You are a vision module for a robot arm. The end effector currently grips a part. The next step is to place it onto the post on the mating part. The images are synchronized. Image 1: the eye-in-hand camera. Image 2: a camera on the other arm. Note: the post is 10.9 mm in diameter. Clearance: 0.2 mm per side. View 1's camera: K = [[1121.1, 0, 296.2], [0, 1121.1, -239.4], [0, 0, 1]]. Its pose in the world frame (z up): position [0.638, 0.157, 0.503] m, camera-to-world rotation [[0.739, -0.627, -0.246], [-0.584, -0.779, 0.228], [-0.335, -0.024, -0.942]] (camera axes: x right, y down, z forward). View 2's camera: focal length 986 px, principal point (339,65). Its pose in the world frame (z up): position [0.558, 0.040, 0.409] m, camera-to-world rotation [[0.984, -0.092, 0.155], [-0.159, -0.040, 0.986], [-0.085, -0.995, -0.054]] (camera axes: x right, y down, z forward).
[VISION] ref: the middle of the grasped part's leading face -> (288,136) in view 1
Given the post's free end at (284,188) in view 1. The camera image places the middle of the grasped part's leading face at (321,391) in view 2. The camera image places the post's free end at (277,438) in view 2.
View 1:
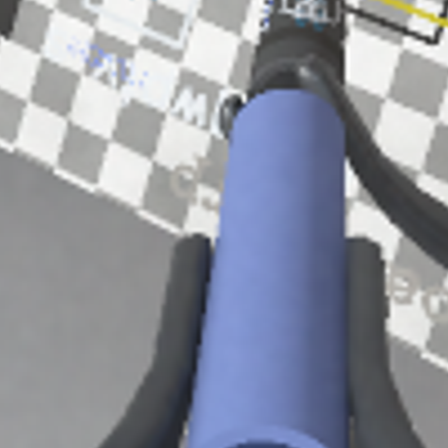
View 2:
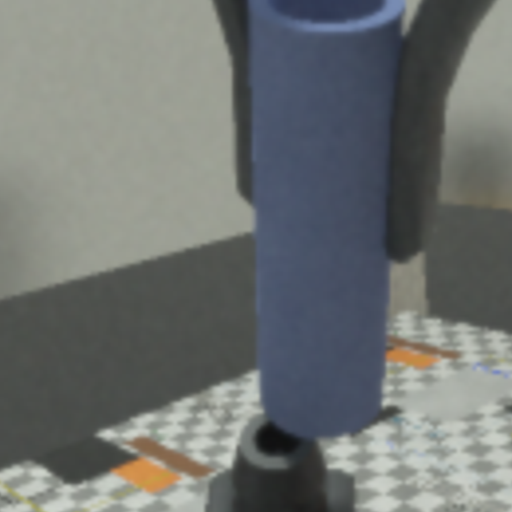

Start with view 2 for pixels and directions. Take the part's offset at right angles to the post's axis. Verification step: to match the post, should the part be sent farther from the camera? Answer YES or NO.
NO

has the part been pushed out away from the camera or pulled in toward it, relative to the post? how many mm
pushed out away from the camera, 6.5 mm

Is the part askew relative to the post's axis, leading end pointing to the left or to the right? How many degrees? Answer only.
1 deg left

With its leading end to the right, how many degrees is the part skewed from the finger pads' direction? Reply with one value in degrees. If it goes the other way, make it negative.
0
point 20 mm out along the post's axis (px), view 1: (271,300)
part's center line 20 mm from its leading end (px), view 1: (281,244)
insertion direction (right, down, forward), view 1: [0.07, -0.28, 0.96]
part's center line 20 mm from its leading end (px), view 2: (323,256)
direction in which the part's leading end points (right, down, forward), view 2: [-0.02, 0.89, 0.46]
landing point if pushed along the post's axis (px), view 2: (321,394)
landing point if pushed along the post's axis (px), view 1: (288,134)
